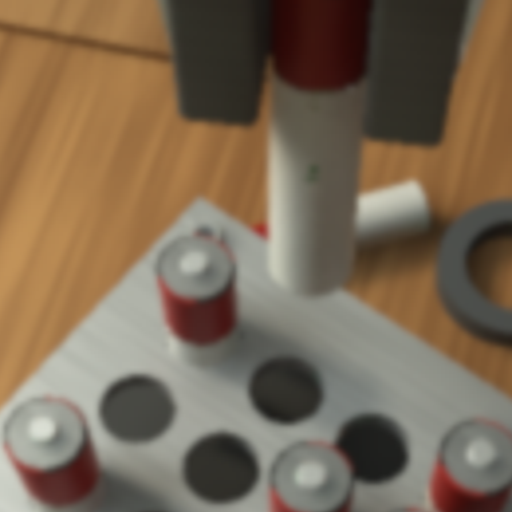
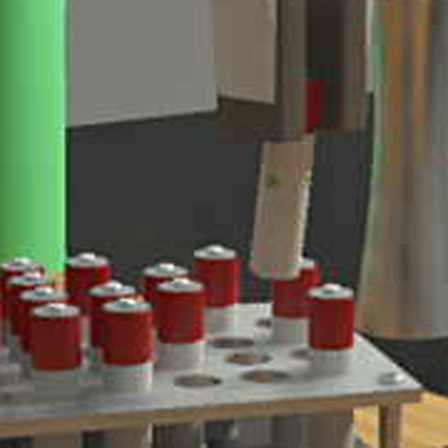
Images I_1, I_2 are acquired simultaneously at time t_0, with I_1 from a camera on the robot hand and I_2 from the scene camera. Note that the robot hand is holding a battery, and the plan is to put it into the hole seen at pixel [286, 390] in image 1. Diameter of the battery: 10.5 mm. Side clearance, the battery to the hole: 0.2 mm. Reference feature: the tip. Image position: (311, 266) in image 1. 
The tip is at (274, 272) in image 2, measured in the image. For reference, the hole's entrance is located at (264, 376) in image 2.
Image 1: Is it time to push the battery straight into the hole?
No. Tilt the battery's upper end 8.3° towards the camera, pivoting on its tip. Move the battery 2.8 mm left and 5.1 mm towards the camera. Then slide it straight in.
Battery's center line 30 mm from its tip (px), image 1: (319, 74)
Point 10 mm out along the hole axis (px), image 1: (287, 356)
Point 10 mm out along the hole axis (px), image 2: (264, 331)
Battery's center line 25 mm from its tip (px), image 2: (287, 160)
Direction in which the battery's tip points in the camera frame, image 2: [-0.13, 0.96, 0.24]
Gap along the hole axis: 24.4 mm
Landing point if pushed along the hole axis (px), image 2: (273, 382)
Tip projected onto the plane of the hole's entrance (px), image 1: (306, 359)
